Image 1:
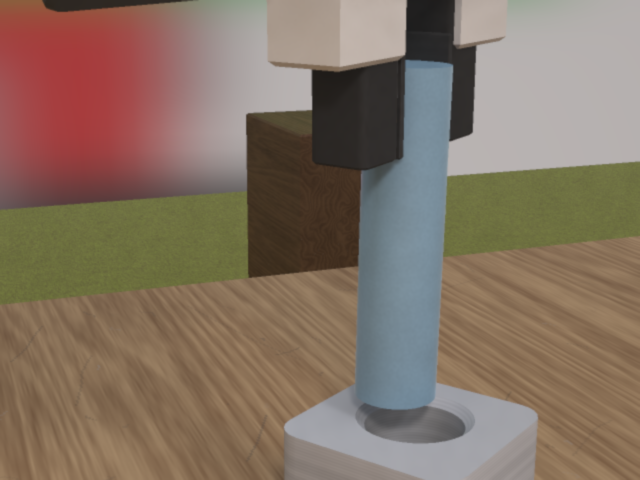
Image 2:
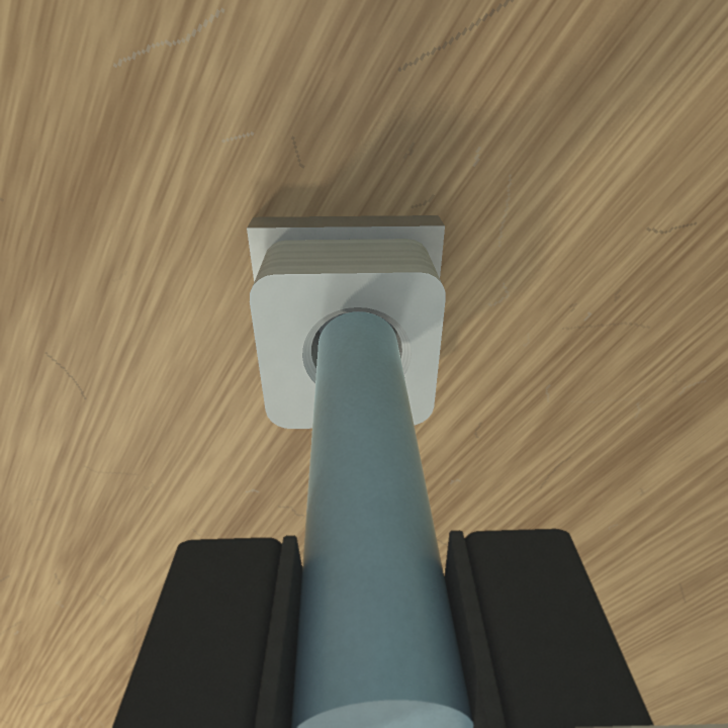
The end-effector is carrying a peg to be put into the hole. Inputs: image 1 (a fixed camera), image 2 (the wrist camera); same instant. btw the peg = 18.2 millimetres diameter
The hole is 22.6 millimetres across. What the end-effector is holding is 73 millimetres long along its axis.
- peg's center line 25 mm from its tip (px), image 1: (399, 286)
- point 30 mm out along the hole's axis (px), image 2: (361, 440)
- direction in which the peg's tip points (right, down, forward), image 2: [-0.04, -0.56, 0.83]
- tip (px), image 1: (394, 392)
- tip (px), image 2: (357, 346)

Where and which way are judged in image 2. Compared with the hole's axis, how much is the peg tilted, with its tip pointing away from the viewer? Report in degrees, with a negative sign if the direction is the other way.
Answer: -1
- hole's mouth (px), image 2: (357, 356)
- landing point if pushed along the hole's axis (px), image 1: (394, 410)
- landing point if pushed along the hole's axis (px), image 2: (357, 337)
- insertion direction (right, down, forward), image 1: [0.00, 0.97, 0.25]
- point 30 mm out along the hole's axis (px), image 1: (418, 288)
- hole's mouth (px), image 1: (414, 417)

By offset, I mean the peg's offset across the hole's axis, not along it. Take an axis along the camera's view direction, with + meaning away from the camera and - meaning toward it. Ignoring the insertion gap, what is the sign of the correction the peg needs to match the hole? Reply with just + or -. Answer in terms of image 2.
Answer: +

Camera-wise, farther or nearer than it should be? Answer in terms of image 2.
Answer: Nearer
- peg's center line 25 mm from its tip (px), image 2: (362, 418)

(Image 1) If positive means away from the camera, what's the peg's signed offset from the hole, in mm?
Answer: +2.9 mm
